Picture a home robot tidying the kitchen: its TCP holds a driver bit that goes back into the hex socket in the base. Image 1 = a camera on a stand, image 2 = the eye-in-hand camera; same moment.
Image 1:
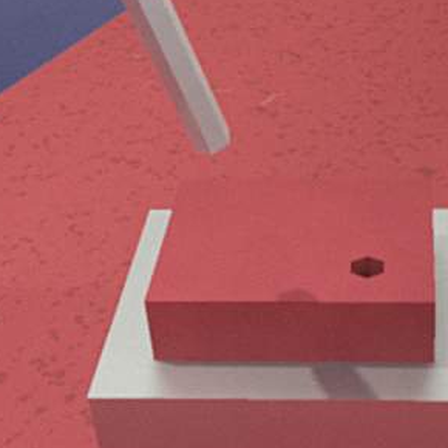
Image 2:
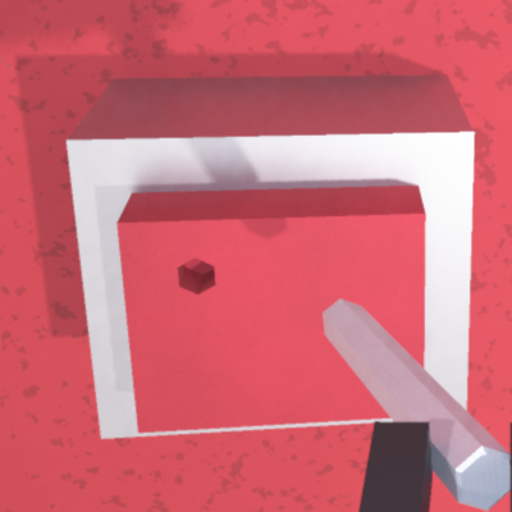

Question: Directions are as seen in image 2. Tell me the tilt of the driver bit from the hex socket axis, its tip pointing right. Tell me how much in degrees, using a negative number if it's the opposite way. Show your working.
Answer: Tip at [342, 319]
50 mm back along its center line: [416, 401]
If it were straight, that would be at [347, 466]
The difference has a component of 59.2 px right
At about 6.09 px/mm, that's 59.2 / 6.09 = 9.7 mm
Its rear end leans asin(9.7 / 50) = 11° that way, so its tip points left
Answer: -11
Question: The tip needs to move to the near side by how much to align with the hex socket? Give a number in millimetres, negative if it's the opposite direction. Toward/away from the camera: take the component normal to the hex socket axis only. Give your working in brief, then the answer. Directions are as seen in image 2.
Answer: Image 2: tip at [342, 319], hex socket at [196, 276]
Image 1: tip at [213, 143], hex socket at [367, 267]
Let g be the gap along the axis, d the offset away from image 2's camera, and s the offset to the right in image 2
s ≈ 33.4 mm
In image 2 it looks 2.0 mm out along the axis: 0.45 g + 0.88 d - 0.13 s = 2.0
In image 1 it looks 30.4 mm out along the axis: 0.81 g + 0.57 d + 0.11 s = 30.4
Solving: g = 43.6 mm, d = -15.1 mm
Answer: -15.1
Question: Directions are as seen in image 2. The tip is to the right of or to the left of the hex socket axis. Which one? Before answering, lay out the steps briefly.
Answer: Tip at [342, 319], hex socket at [196, 276]
Gap along the axis ≈ 43.1 mm
Pushed straight in, it lands at [339, 236]
Its miss has a component of 136.7 px right
Scale that way ≈ 4.09 px/mm
Offset = 136.7 / 4.09 = 33.4 mm
Answer: right
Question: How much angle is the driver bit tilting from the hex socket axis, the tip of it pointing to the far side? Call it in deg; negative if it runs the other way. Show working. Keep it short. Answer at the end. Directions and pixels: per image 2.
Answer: Tip at [342, 319]
50 mm back along its center line: [416, 401]
If it were straight, that would be at [347, 466]
The difference has a component of 61.5 px to the near side
At about 5.29 px/mm, that's 61.5 / 5.29 = 11.6 mm
Its rear end leans asin(11.6 / 50) = 13° that way, so its tip points to the far side
Answer: +13
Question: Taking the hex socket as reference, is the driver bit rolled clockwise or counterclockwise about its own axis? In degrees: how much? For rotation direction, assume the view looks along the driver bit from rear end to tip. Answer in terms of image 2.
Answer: 3° counterclockwise
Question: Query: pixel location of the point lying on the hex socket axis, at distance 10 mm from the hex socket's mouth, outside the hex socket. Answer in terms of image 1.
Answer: [366, 235]
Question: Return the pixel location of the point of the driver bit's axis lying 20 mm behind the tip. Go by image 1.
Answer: [183, 78]
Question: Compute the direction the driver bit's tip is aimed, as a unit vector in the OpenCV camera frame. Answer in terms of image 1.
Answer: [0.28, 0.66, 0.70]
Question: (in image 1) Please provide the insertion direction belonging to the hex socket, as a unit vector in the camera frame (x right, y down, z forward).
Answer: [0.04, 0.81, 0.58]
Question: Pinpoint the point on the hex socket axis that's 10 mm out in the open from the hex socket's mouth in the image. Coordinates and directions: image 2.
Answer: [191, 294]
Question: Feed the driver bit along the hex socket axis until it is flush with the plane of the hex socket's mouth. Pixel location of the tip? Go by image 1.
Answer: [230, 288]
